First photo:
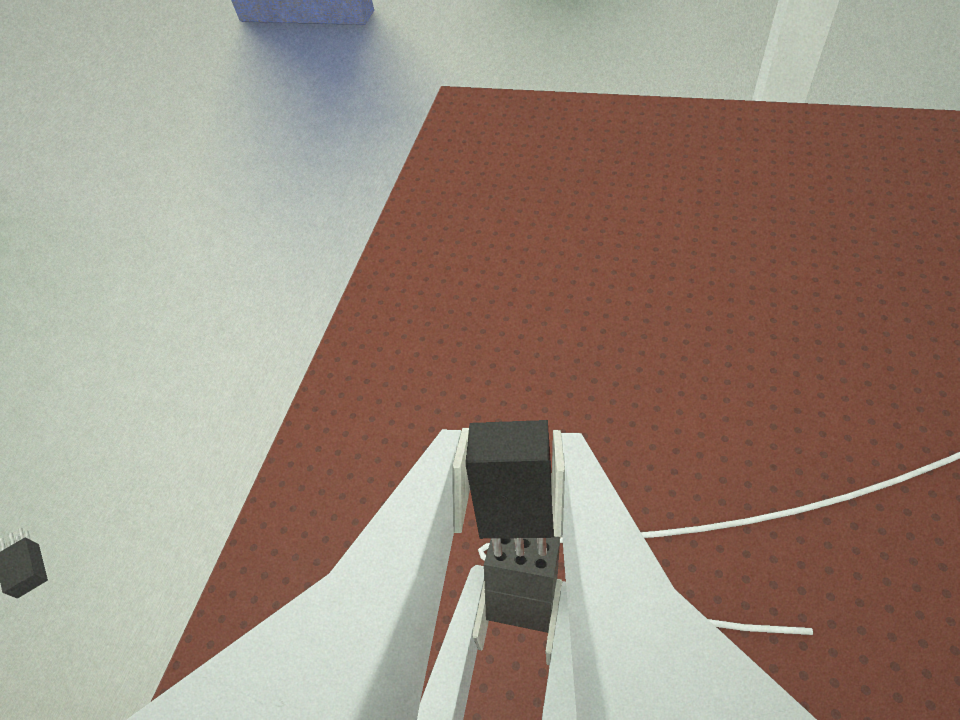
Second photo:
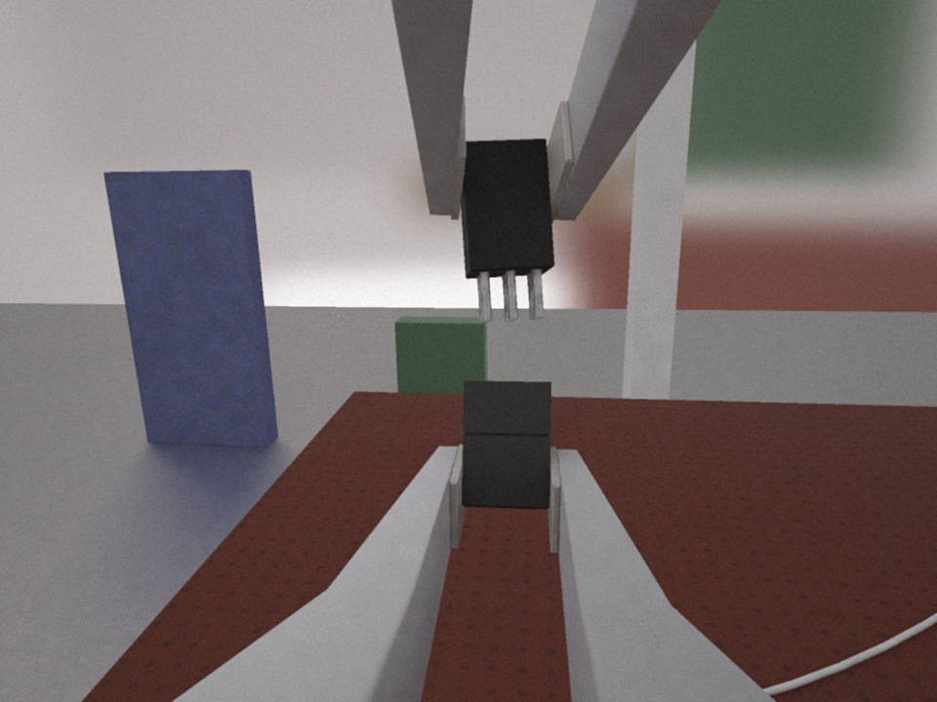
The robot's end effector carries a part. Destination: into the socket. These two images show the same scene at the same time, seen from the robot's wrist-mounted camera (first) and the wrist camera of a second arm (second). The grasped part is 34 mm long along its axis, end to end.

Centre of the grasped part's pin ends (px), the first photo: [520, 543]
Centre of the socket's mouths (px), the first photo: [522, 550]
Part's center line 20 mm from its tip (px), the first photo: [513, 486]
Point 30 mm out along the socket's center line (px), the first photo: [524, 467]
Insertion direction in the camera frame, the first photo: [0.03, 0.80, 0.60]
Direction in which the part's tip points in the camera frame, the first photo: [0.12, 0.78, 0.61]
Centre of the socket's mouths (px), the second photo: [508, 381]
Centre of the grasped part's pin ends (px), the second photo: [511, 320]
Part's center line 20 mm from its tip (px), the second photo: [504, 219]
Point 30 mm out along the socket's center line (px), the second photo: [510, 238]
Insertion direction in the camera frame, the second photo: [-0.02, 1.00, -0.06]
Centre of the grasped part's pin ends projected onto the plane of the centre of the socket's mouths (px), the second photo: [510, 381]
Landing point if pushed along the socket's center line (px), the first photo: [520, 574]
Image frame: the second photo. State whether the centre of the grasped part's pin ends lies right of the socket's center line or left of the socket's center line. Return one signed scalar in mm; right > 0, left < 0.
0.5
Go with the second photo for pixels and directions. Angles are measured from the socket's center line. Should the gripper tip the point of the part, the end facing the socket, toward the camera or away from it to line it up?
Toward the camera
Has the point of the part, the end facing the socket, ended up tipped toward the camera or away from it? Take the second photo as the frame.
Away from it
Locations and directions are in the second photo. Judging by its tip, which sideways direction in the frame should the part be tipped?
Left
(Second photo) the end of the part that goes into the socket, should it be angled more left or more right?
left
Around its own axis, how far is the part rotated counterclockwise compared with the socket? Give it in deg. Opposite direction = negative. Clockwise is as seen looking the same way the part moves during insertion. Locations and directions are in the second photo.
9.6
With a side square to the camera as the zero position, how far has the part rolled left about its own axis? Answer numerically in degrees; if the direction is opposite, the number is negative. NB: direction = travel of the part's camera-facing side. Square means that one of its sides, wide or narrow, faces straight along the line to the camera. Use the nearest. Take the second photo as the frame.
-8.9
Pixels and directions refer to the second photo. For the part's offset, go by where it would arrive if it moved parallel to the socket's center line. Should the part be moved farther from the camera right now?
Yes
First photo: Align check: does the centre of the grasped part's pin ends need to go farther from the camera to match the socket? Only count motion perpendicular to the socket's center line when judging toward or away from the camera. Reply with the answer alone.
Yes
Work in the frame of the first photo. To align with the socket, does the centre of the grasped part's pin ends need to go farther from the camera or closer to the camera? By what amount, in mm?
7.0 mm farther
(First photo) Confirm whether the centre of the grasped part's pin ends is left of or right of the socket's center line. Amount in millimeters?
0.5 mm left
